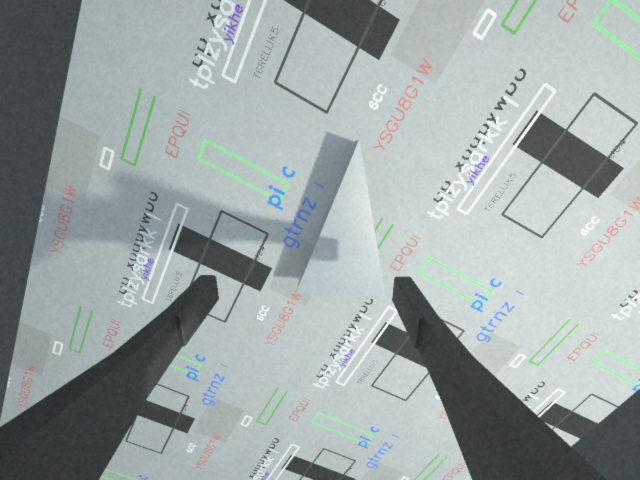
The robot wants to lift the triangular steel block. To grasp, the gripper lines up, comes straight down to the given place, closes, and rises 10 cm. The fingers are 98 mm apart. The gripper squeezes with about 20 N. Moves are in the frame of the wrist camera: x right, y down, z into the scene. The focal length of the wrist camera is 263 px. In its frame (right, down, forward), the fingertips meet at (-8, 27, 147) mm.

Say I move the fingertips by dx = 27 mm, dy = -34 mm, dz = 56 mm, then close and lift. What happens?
It's held firmly, and lifts cleanly.

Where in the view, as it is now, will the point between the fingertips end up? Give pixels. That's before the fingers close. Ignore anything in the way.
(344, 231)

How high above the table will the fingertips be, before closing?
14 mm

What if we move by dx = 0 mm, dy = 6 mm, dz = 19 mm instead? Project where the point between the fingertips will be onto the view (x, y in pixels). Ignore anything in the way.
(306, 292)

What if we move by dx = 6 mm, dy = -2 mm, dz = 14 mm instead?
(316, 281)

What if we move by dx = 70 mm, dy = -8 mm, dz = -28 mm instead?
(455, 281)

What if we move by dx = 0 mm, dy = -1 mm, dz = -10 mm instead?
(303, 290)
